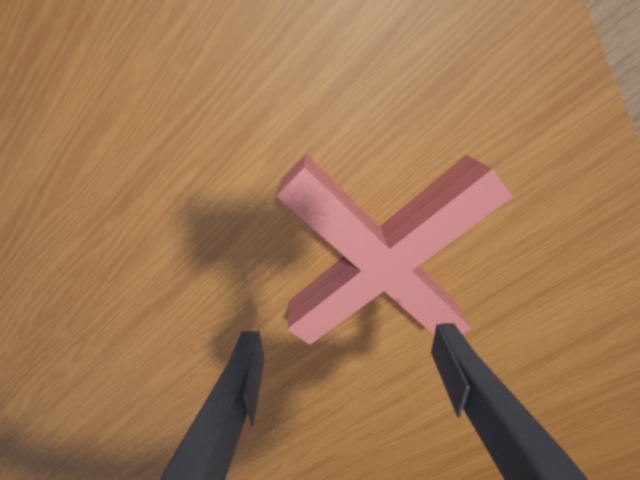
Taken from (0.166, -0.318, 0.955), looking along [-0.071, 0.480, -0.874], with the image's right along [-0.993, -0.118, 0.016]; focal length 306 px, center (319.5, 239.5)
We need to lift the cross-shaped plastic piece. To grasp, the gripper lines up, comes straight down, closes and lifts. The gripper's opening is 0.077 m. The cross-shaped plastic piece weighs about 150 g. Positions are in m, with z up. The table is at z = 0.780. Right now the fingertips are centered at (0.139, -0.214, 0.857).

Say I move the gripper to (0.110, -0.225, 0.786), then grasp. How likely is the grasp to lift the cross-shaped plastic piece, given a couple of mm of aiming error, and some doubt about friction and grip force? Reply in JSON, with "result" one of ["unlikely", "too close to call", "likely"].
{"result": "likely"}
